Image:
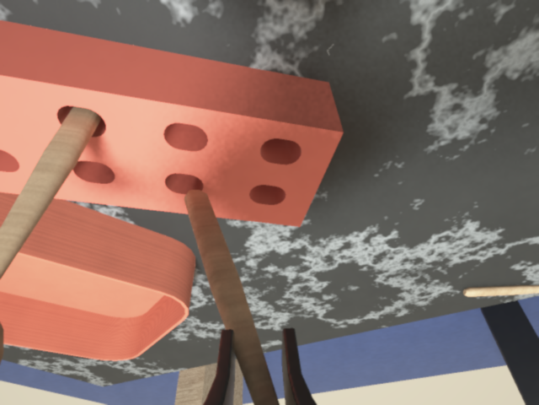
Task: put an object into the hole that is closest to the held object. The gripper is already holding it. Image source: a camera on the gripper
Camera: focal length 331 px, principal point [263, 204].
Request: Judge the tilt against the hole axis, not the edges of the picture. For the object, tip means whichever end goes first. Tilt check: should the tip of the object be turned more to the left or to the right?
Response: right

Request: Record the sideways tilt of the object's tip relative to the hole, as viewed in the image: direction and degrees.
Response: Left, 17°

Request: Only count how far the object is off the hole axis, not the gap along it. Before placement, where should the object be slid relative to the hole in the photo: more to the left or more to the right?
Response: It should be slid more to the left.

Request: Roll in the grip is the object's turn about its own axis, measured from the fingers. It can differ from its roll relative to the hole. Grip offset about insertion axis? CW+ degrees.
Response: +13°

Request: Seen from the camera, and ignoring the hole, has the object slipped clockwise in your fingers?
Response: Yes

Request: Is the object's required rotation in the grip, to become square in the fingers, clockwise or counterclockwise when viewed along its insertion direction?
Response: Counterclockwise

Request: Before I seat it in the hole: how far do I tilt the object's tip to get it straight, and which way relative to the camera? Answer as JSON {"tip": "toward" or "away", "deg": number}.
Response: {"tip": "toward", "deg": 13}
